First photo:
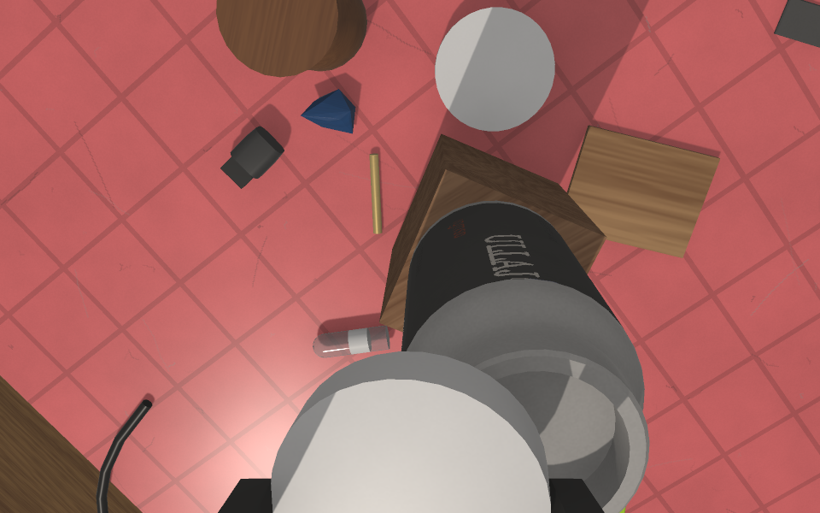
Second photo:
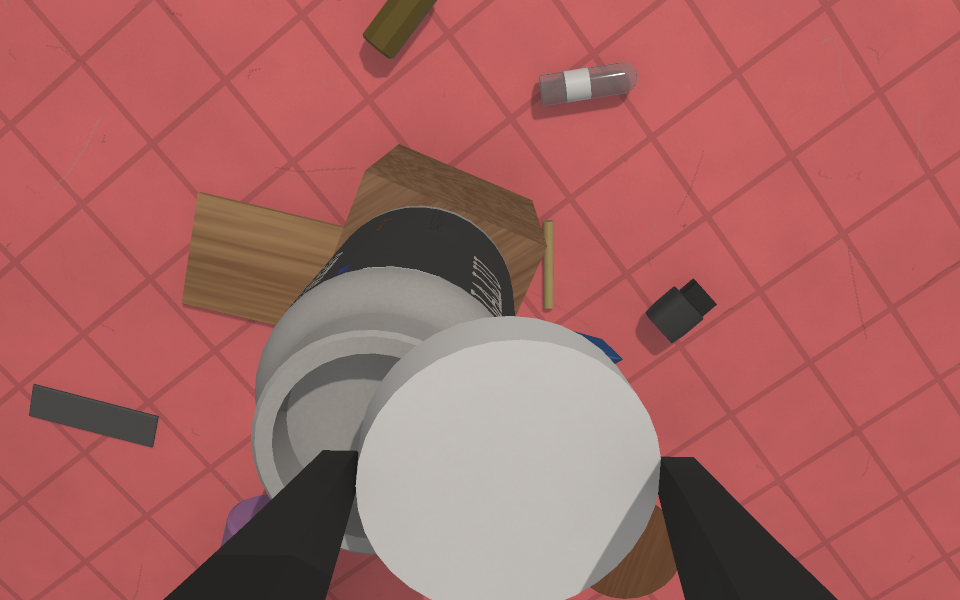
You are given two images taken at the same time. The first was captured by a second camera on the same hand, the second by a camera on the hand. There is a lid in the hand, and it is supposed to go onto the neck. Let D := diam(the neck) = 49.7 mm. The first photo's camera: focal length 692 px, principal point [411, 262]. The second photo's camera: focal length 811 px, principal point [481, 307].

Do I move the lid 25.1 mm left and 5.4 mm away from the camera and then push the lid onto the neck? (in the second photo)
Not yet. Swing the lid's back end 7° left, pivoting on its leading end. Then make that move, and slide it straight on.

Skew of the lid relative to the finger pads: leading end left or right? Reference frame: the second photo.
Left

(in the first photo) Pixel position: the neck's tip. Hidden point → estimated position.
[534, 456]

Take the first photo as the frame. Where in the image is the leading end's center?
[415, 470]

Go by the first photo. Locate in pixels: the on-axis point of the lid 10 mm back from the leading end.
[409, 499]

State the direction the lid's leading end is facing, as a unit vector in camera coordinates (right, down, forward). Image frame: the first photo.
[0.14, -0.28, 0.95]

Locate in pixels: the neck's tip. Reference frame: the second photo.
[373, 449]

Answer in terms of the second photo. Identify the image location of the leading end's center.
[501, 450]

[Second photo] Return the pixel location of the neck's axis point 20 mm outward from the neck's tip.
[357, 500]

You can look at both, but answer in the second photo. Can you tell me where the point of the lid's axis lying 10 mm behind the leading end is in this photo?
[508, 475]

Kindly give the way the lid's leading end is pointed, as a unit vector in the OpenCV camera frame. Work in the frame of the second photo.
[-0.10, -0.30, 0.95]

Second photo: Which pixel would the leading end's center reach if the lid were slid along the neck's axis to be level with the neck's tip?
[501, 442]

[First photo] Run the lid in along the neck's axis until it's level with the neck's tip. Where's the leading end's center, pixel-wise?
[416, 461]

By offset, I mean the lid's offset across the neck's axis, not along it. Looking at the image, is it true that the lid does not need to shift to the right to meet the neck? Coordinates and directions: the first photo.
No

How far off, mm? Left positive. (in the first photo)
25.6 mm
